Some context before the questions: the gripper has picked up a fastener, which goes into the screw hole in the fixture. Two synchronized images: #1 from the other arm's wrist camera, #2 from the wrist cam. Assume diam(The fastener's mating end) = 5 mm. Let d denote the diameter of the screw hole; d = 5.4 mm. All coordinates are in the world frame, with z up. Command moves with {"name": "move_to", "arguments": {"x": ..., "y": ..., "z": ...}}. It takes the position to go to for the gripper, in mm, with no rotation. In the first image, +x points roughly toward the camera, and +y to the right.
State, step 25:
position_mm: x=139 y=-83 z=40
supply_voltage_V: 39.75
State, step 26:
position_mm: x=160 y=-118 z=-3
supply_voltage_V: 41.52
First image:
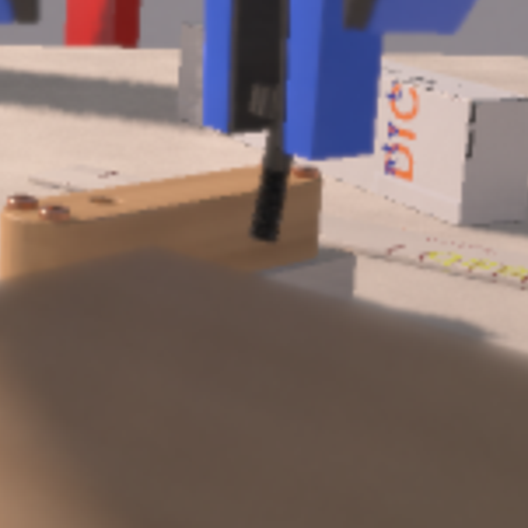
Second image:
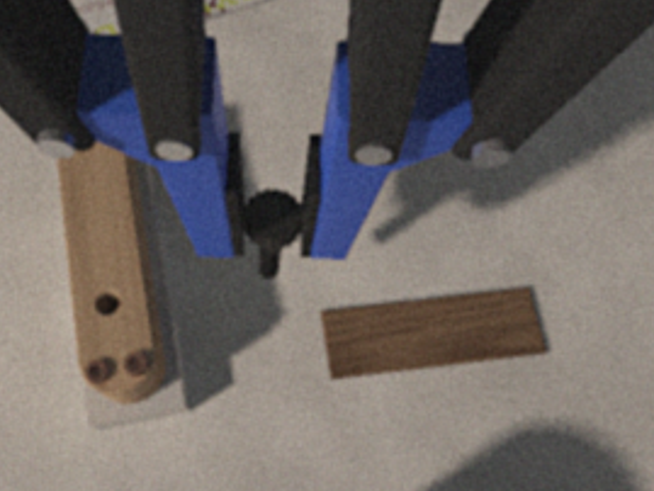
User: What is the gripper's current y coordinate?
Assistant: -118 mm
